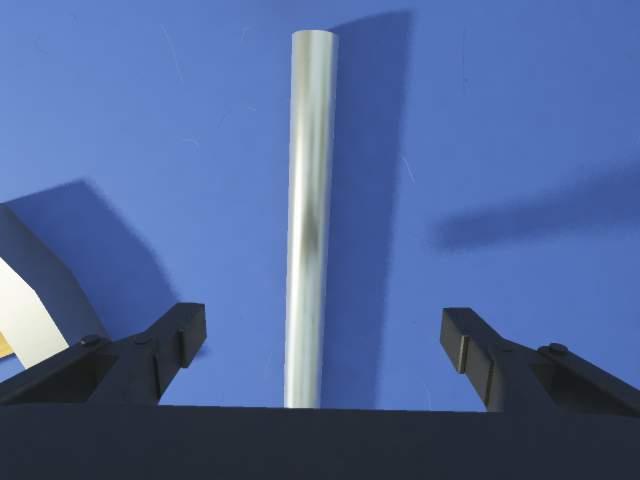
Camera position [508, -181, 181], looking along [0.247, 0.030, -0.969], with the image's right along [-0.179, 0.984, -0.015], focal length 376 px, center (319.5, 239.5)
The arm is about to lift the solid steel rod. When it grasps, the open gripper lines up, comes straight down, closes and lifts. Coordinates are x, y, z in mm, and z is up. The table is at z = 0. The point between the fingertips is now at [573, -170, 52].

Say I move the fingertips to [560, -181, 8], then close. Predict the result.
It's held firmly, and lifts cleanly.

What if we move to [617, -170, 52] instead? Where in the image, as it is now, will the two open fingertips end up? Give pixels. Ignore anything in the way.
[194, 418] and [412, 423]

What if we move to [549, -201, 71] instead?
[95, 263] and [380, 268]
